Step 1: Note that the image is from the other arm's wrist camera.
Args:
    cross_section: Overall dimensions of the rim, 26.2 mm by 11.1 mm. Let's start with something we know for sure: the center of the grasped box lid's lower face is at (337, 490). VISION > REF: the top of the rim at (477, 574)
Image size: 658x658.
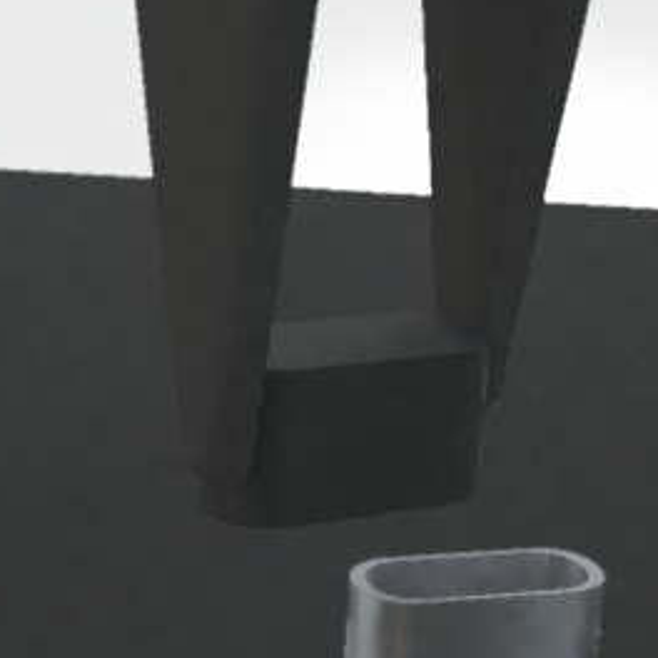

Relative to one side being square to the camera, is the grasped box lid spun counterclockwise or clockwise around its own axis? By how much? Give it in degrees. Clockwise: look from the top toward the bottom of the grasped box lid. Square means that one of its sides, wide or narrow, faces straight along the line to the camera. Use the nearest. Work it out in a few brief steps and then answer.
Across its bottom, its midline runs from (199, 509) to (465, 473)
Square to the camera, that would run from (187, 482) to (487, 499)
So it's rolled about 28° counterclockwise
=> counterclockwise, 28°

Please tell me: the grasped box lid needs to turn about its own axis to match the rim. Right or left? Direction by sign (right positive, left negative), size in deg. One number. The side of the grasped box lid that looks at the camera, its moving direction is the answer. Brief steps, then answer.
Across its bottom, its midline runs from (199, 509) to (465, 473)
Matched to the rim, that would run from (190, 499) to (478, 483)
So it's rolled about 11° right
=> -11

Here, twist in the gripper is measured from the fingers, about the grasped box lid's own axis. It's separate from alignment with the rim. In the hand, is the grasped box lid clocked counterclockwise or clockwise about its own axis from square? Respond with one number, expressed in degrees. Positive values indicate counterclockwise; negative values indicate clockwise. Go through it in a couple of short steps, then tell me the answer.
Across its bottom, its midline runs from (199, 509) to (465, 473)
Square in the fingers, that would run from (224, 524) to (438, 460)
So it's rolled about 17° clockwise
=> -17
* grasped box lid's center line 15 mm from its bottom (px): (344, 346)
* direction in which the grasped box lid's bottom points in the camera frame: [-0.04, 0.97, 0.26]
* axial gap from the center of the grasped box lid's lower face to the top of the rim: 8.3 mm
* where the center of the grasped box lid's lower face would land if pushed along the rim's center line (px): (333, 568)
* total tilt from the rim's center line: 0°
